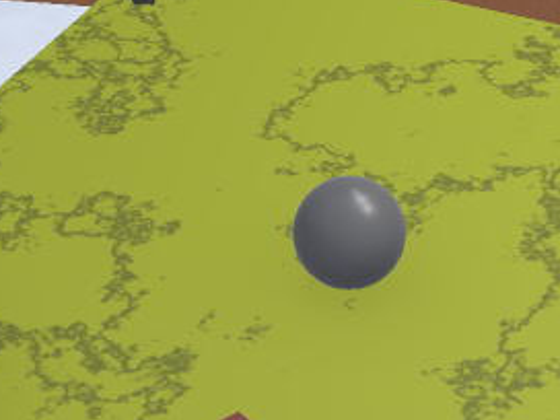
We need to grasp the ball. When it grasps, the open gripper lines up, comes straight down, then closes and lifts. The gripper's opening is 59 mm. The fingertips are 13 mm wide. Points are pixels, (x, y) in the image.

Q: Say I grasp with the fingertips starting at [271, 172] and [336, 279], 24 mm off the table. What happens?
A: It slips out of the fingers as they lift.
